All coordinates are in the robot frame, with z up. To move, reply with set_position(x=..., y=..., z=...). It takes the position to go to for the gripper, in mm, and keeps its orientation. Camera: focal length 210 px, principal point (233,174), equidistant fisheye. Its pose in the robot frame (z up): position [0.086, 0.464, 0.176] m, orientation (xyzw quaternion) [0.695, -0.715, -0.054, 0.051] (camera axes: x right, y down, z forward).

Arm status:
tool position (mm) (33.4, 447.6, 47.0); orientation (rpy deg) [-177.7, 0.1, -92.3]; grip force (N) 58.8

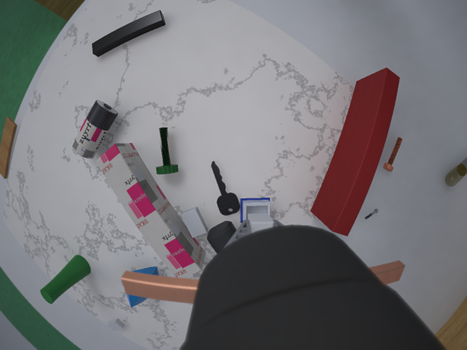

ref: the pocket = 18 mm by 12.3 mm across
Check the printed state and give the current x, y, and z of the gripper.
(33.4, 447.6, 47.0)
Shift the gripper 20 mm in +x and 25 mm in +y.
set_position(x=53.4, y=472.6, z=47.0)
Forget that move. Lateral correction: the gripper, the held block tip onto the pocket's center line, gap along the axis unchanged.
set_position(x=33.3, y=445.6, z=47.0)
